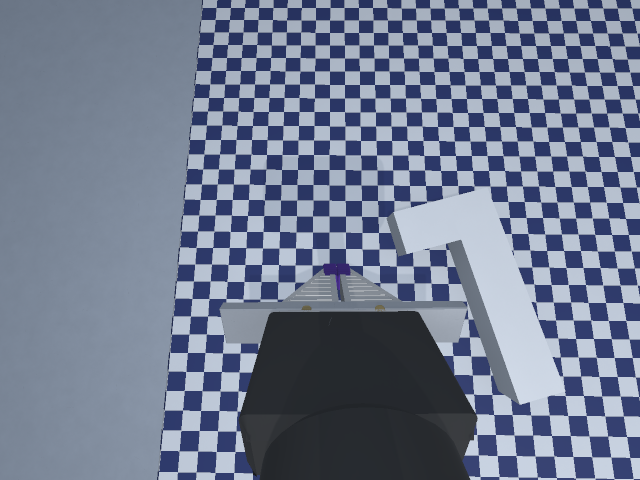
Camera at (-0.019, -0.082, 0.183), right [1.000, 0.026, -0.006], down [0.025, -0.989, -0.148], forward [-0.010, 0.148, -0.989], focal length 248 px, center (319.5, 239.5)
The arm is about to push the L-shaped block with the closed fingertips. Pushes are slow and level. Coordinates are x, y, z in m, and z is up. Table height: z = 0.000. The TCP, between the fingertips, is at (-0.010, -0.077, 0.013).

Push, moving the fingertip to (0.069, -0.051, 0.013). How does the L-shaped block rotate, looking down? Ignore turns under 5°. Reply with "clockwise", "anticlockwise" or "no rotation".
clockwise
